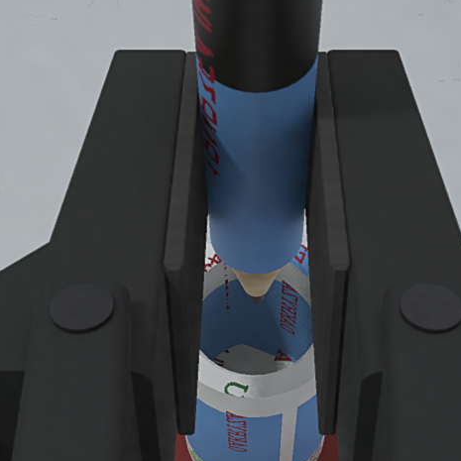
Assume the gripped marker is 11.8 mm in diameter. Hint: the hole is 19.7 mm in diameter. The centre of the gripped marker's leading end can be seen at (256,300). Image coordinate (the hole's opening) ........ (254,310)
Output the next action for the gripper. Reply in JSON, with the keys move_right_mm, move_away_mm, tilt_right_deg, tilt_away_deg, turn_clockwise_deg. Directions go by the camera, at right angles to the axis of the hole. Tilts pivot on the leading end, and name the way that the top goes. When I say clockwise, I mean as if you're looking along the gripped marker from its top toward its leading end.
{"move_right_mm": -0.3, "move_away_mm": 0.1, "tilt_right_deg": 0, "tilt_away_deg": 0, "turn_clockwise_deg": 0}

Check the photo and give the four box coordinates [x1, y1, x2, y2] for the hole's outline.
[187, 252, 320, 373]

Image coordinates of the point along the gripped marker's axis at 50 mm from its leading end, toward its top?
(257,79)

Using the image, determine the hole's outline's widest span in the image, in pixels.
133 px

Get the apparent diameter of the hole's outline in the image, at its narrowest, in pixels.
121 px

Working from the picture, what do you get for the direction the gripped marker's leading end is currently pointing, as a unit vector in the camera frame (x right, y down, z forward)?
[0.00, 0.54, 0.84]

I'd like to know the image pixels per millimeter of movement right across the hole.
6.8

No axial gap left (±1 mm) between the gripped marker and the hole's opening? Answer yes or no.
No

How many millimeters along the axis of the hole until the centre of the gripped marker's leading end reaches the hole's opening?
3.4 mm

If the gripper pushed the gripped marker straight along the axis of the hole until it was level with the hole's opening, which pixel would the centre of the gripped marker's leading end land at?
(256,310)
